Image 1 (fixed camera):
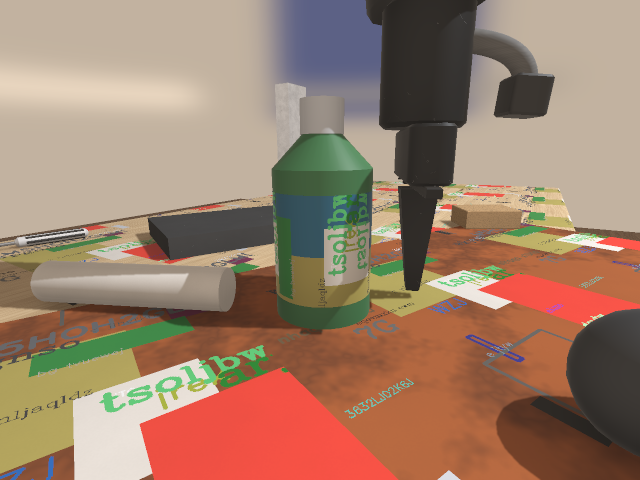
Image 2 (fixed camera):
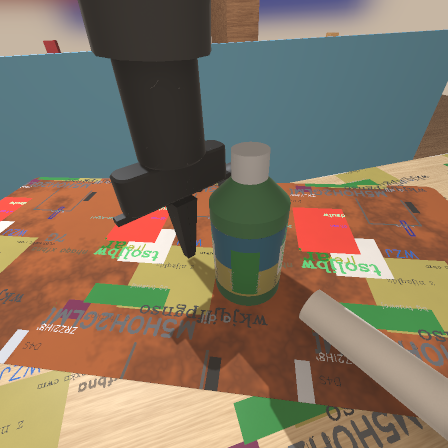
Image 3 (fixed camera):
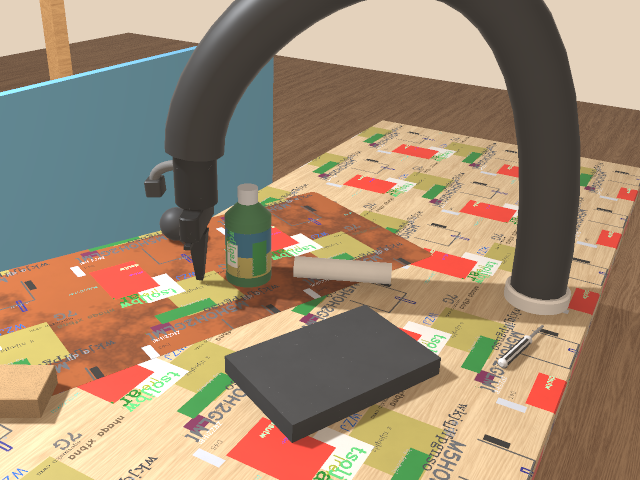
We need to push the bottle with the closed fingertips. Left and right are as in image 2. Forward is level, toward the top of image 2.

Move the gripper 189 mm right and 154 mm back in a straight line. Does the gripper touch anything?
Yes
